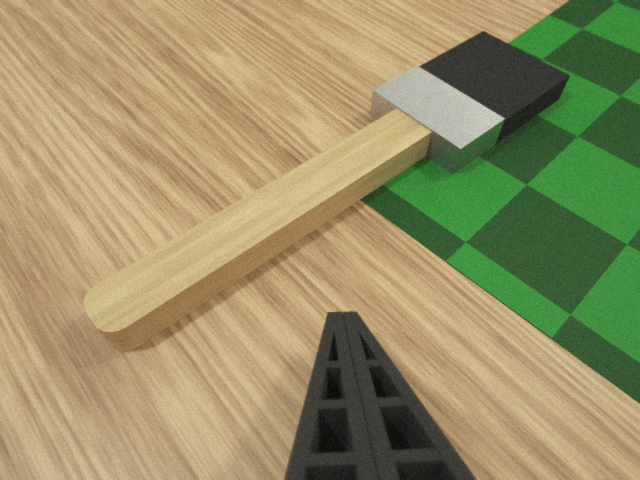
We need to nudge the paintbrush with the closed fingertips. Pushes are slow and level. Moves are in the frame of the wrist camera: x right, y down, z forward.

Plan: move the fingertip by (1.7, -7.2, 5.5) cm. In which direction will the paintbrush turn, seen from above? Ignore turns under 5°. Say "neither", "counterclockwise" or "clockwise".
clockwise
